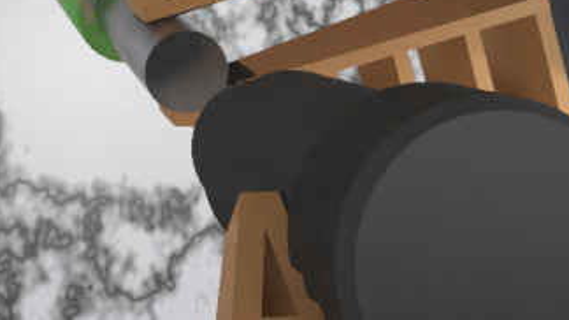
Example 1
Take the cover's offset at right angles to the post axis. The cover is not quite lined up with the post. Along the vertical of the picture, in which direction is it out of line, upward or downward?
Downward
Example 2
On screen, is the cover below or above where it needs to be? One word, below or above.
below
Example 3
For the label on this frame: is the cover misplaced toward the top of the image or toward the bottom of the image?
Bottom
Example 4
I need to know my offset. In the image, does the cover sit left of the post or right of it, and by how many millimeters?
Right of it, 3 mm
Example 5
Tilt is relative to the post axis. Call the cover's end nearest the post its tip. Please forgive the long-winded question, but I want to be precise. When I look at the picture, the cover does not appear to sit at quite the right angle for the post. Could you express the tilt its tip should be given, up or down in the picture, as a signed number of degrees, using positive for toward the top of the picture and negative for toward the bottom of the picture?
+11°
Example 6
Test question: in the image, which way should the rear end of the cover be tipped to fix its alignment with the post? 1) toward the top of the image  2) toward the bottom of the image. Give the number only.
2
